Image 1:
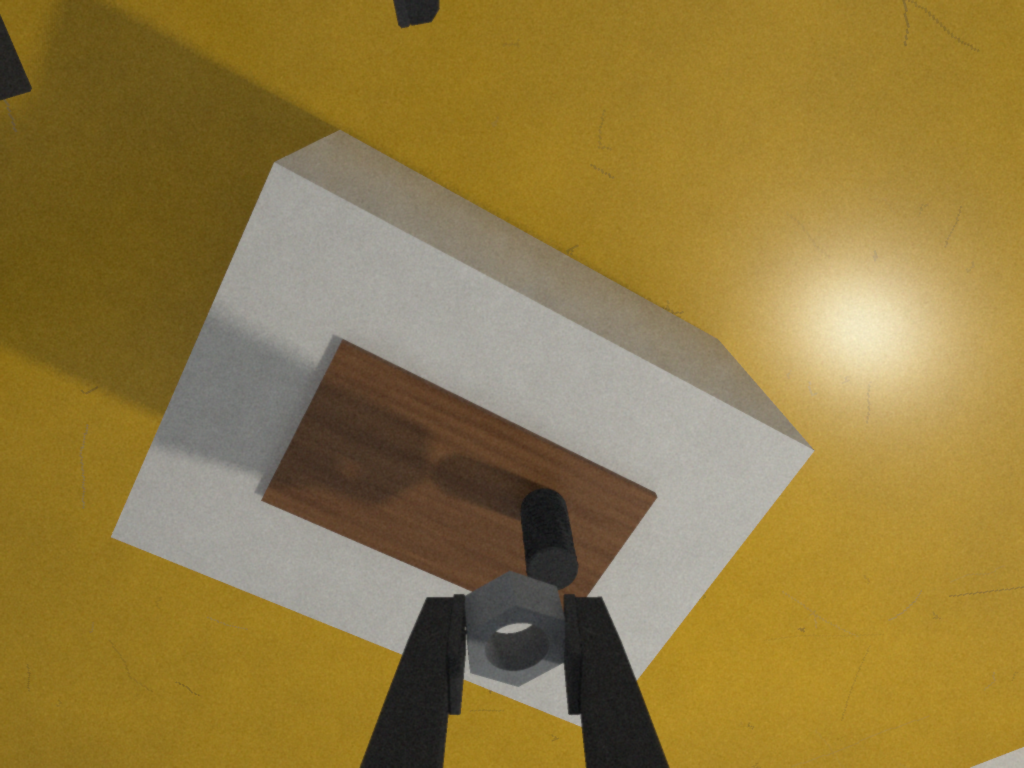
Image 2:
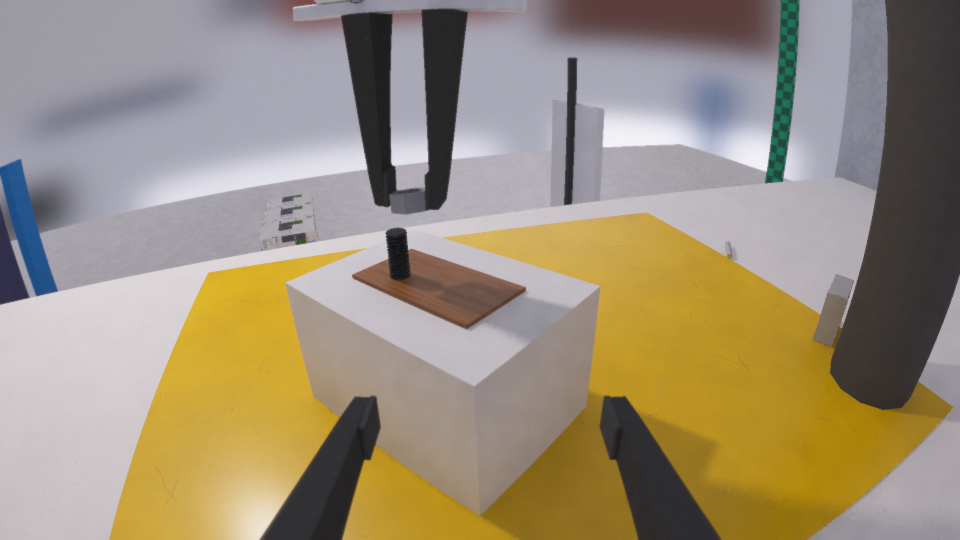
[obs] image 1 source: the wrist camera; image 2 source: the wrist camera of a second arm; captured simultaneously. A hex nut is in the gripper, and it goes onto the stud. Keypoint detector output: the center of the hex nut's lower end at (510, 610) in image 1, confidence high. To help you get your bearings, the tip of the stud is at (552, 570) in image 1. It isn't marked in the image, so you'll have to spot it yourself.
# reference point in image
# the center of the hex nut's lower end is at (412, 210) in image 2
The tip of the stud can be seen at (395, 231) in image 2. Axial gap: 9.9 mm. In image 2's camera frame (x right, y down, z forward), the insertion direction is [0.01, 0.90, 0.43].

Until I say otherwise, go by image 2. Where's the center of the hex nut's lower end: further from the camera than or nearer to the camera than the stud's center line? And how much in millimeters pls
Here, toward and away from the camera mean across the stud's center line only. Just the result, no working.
Nearer, 1.9 mm
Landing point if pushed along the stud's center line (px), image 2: (413, 231)
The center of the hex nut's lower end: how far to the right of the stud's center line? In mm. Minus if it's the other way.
+7.9
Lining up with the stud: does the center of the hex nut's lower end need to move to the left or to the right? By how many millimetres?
Left, 7.9 mm
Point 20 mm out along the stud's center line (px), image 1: (563, 644)
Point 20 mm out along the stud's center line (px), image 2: (392, 188)
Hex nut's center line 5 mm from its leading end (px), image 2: (410, 198)
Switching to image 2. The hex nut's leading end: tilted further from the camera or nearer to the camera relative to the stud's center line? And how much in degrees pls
Nearer, 6.9°
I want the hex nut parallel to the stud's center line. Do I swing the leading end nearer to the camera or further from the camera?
Further
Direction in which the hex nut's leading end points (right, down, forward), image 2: [0.08, 0.94, 0.33]
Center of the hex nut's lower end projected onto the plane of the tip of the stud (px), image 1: (508, 576)
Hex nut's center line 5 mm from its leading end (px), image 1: (514, 631)
